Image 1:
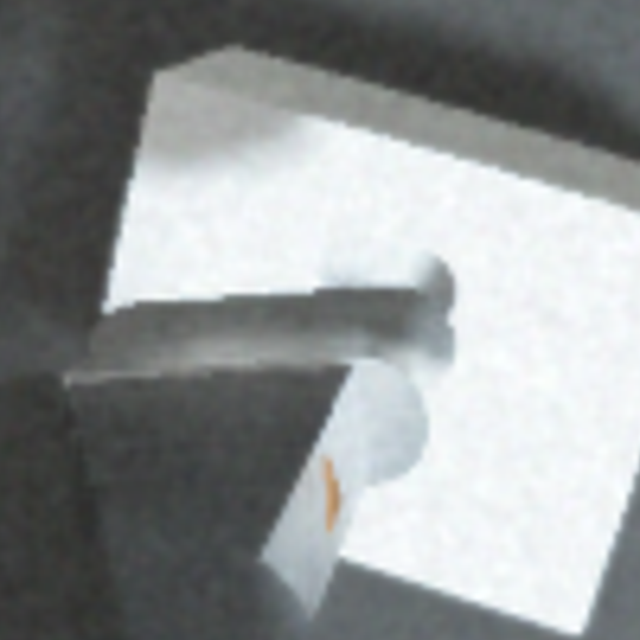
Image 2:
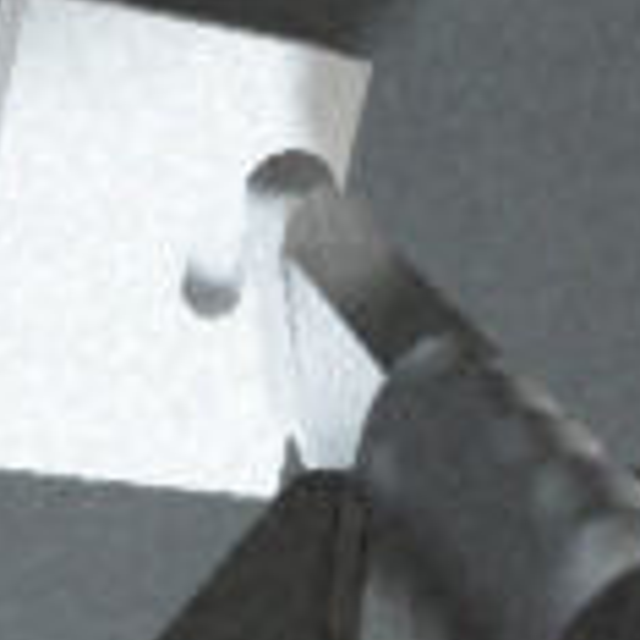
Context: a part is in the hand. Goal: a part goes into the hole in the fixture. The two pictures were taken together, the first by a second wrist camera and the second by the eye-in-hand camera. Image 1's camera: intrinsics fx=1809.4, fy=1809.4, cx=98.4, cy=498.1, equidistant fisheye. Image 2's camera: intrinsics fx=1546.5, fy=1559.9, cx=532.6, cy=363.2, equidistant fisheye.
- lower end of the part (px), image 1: (284, 326)
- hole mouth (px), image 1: (387, 281)
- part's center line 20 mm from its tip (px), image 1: (226, 417)
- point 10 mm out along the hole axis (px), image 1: (364, 307)
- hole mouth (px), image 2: (218, 264)
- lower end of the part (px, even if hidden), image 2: (287, 278)
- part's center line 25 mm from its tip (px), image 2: (353, 365)
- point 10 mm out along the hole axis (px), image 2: (241, 285)
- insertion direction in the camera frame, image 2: [-0.43, -0.28, 0.86]
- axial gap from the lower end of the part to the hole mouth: 23 mm
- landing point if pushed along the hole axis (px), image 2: (228, 230)
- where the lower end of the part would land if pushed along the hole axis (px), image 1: (347, 264)
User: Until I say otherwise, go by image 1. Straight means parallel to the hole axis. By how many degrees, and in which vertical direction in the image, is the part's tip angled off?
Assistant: 4° up
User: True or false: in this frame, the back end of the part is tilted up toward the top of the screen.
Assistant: False
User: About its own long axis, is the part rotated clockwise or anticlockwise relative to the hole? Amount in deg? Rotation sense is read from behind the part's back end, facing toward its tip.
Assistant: anticlockwise, 20°
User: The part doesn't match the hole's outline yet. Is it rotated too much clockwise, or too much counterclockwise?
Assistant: It's rotated too much counterclockwise.
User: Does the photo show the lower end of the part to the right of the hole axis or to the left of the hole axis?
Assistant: left
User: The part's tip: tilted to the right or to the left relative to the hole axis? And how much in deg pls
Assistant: left, 3°
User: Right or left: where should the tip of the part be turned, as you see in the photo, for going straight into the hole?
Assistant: right
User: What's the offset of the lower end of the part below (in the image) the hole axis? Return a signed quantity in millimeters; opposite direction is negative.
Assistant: -1
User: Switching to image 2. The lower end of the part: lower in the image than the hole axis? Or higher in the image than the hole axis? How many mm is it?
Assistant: higher, 4 mm
